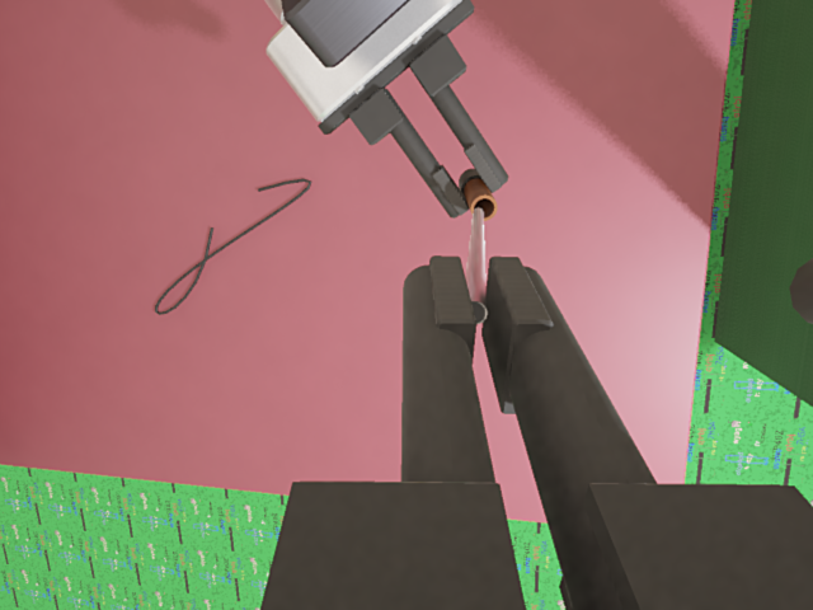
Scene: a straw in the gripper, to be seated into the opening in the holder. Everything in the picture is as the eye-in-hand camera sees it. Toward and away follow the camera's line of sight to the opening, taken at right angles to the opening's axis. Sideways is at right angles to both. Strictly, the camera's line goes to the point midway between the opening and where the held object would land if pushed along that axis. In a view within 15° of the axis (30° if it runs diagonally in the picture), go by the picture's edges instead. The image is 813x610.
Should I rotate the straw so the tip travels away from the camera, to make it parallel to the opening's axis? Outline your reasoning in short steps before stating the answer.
If it were straight, the straw would be seen about 20° from end-on
It's seen about 7° from end-on
Its back end leans 20 - 7 = 13° towards the camera, so its tip points away from the camera
So: No

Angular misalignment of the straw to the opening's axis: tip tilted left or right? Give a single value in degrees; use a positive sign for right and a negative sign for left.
3

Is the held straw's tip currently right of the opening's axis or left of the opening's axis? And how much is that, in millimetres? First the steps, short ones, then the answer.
Tip at [478, 213], opening at [484, 208]
Gap along the axis ≈ 6.4 mm
Pushed straight in, it lands at [476, 208]
Its miss has a component of 7.3 px left
Scale that way ≈ 2.08 px/mm
Offset = 7.3 / 2.08 = 3.5 mm
So: Left, 3.5 mm

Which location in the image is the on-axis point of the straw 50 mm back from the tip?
[477, 230]

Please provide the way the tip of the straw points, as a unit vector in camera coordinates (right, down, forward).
[0.15, -0.31, 0.94]

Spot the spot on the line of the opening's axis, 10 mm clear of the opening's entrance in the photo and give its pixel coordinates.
[487, 215]
